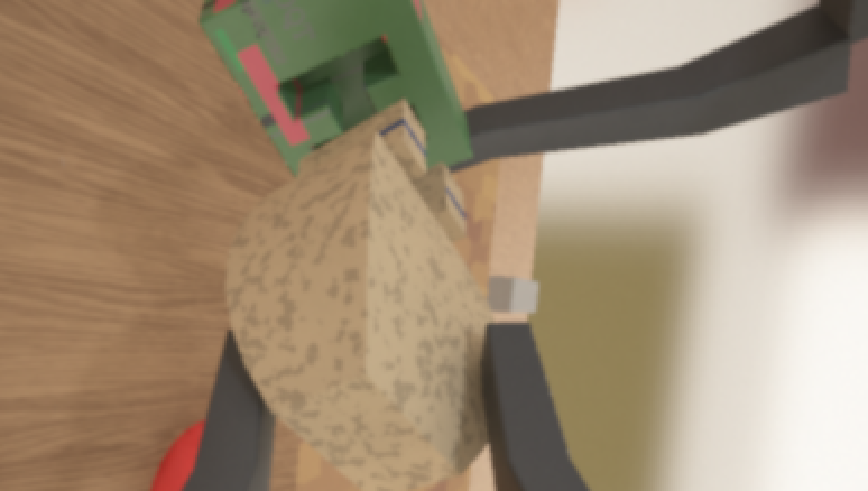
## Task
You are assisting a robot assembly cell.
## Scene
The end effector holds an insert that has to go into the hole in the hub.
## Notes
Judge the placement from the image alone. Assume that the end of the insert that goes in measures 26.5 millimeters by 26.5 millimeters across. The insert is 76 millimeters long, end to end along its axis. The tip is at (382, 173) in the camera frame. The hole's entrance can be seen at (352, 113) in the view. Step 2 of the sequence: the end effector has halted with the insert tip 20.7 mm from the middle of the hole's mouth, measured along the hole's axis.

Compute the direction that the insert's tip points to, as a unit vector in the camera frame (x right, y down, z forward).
[0.05, -0.77, 0.64]

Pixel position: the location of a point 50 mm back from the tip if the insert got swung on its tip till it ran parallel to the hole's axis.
(389, 337)

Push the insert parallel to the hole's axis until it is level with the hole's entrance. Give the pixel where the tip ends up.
(380, 122)

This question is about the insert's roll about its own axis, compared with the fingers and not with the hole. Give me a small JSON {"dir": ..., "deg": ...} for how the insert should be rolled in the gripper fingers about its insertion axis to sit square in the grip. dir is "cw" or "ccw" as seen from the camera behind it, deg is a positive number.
{"dir": "cw", "deg": 31}

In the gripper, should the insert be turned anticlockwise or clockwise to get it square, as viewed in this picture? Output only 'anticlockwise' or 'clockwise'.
clockwise

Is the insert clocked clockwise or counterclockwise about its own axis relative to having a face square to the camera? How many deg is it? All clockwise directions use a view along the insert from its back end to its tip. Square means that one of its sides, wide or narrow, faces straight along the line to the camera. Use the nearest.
Counterclockwise, 34°

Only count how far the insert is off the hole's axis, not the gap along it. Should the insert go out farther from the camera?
No

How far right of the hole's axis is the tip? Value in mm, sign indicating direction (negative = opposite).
6.7

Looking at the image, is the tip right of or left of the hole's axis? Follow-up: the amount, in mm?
Right, 6.7 mm

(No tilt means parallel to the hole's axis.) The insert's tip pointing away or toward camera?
away

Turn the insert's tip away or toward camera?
toward

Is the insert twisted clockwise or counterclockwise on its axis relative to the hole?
Counterclockwise

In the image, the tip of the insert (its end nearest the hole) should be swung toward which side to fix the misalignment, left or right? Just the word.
left

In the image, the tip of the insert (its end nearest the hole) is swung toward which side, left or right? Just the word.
right
